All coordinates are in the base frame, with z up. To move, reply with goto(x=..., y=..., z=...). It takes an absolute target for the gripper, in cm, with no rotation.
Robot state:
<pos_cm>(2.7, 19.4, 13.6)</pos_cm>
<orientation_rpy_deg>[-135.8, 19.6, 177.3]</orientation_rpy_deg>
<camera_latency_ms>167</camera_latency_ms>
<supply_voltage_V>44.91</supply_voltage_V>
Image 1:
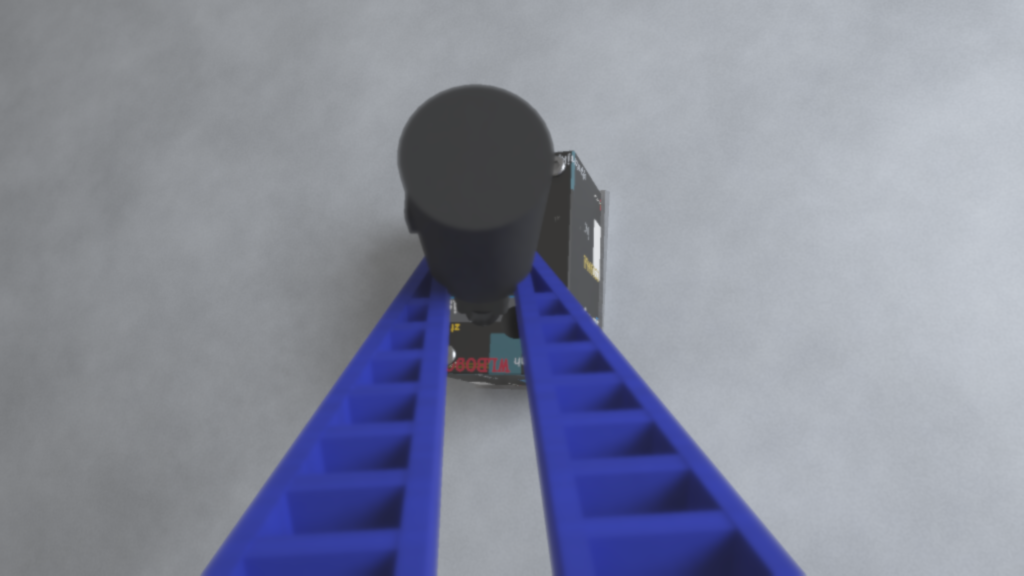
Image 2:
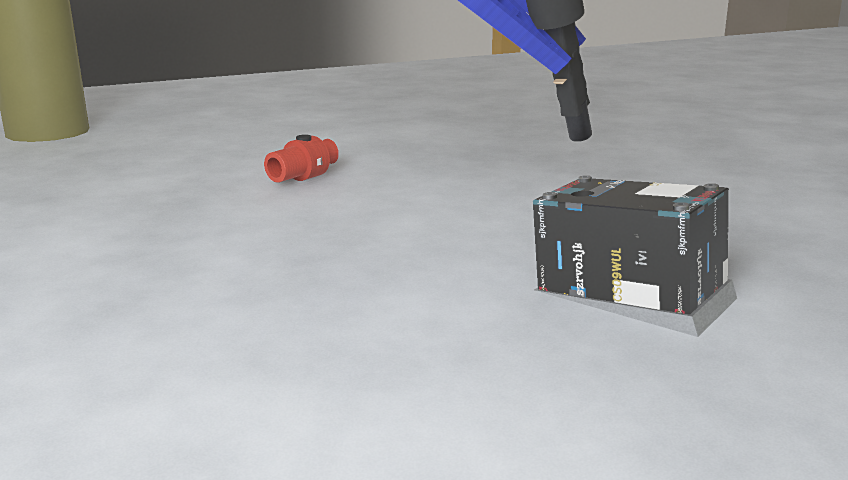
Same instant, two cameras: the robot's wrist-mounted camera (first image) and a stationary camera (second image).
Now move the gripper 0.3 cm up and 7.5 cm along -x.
goto(x=-4.8, y=19.4, z=13.9)
